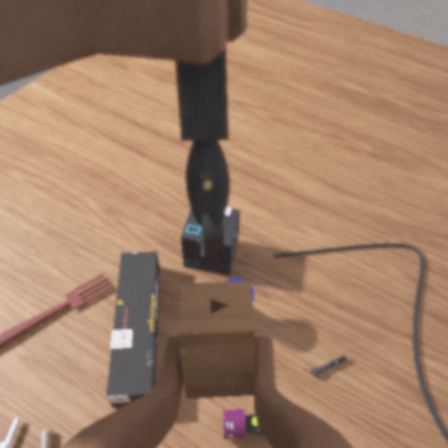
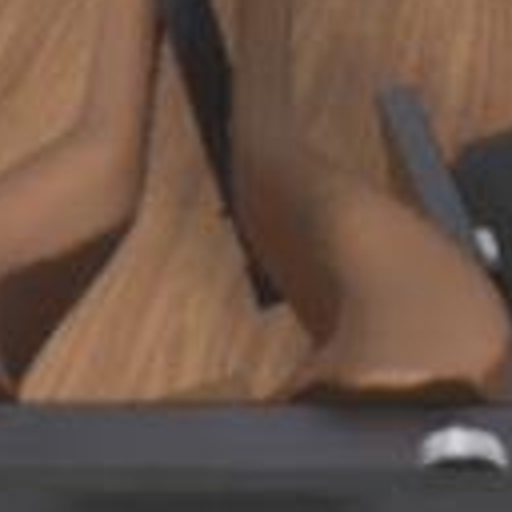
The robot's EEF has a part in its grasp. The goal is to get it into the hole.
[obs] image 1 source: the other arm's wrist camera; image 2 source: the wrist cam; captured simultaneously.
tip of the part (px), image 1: (211, 249)
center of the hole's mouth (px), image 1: (216, 306)
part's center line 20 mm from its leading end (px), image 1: (205, 138)
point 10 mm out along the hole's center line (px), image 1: (214, 273)
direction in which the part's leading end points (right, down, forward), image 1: [0.01, 0.90, 0.43]
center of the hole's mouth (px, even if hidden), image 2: (198, 460)
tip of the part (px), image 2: (274, 296)
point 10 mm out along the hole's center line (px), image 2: (195, 403)
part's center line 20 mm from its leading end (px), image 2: (236, 172)
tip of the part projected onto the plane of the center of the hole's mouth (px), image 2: (275, 436)
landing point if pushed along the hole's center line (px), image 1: (216, 337)
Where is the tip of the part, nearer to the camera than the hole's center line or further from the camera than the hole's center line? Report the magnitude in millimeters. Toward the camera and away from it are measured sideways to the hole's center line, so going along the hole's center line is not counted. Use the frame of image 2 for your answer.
further, 2.1 mm
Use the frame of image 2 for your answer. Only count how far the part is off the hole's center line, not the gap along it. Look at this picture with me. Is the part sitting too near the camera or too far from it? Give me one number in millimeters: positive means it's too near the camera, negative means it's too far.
-2.1 mm
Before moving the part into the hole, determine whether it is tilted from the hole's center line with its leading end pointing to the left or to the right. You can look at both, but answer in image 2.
right
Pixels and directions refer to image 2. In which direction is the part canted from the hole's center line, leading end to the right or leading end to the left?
right
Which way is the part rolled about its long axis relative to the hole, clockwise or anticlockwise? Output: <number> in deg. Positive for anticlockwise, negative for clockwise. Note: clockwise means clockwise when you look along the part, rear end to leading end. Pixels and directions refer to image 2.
0
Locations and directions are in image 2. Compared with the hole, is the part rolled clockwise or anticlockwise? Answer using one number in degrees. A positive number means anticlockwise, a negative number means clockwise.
0
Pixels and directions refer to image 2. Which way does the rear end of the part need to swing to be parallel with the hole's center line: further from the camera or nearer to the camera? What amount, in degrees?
further, 3°
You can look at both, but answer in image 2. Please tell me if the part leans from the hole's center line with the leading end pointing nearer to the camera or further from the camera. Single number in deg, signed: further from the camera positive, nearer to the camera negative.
3
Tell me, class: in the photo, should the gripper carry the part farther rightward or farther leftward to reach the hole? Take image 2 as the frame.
It should carry it farther leftward.
